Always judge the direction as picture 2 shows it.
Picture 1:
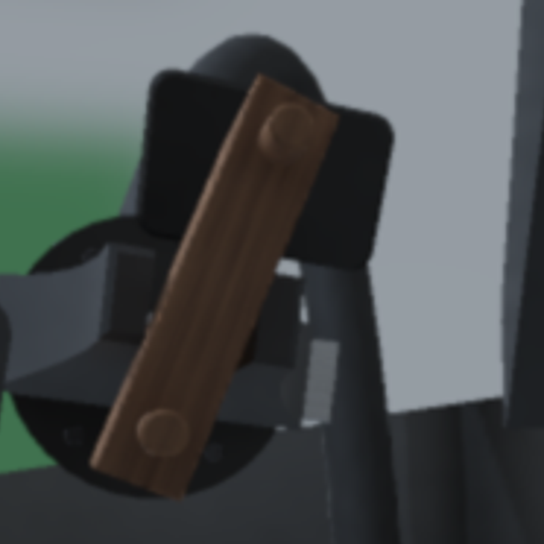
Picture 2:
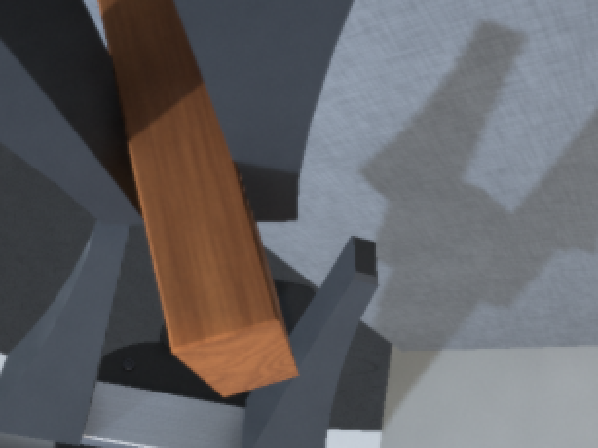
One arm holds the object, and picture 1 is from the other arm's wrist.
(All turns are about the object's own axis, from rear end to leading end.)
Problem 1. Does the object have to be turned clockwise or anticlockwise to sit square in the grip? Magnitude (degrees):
Clockwise, 16°
